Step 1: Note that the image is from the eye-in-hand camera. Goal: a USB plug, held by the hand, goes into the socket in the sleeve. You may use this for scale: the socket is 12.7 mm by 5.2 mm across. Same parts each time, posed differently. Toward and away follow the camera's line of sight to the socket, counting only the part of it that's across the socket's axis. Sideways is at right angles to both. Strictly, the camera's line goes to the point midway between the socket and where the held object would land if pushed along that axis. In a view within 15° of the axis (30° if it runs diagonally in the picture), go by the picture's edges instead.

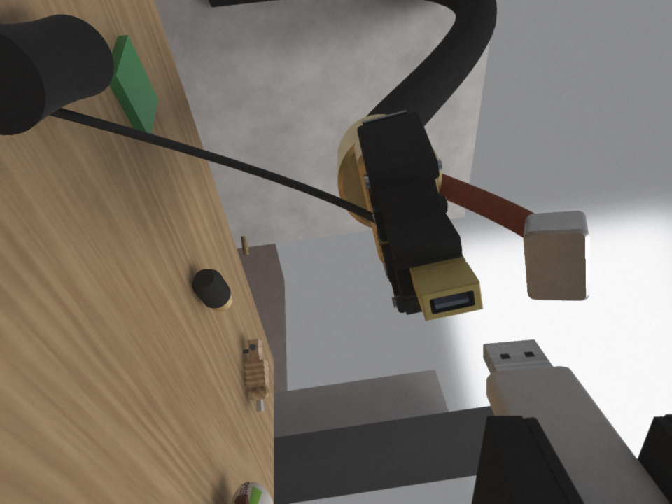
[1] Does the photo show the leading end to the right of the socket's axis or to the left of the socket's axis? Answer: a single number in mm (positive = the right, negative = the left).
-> 6.9

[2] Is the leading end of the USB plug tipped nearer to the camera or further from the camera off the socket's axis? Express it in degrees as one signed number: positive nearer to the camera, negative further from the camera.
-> -2.6

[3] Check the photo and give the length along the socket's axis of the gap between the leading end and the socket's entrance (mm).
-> 22.4 mm

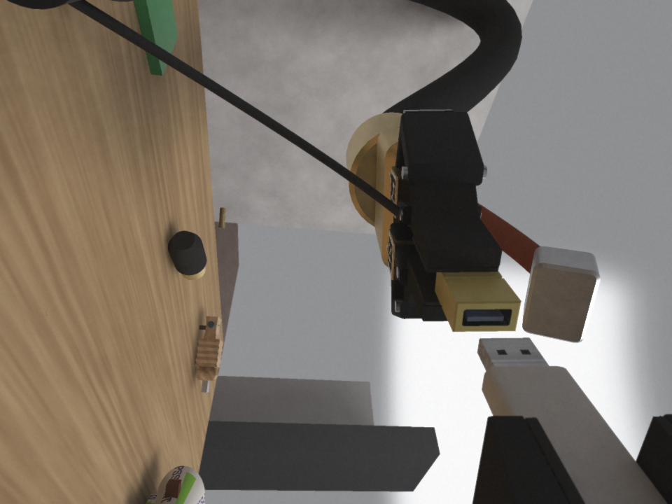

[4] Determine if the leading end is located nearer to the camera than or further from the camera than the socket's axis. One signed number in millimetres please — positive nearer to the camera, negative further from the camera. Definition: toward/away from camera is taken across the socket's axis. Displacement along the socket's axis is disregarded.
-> 0.0

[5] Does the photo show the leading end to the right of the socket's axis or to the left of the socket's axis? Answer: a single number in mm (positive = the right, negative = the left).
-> 0.0

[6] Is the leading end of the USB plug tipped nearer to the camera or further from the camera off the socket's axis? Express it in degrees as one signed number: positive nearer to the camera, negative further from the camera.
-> 0.0

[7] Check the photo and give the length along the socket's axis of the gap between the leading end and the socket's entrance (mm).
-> 11.8 mm
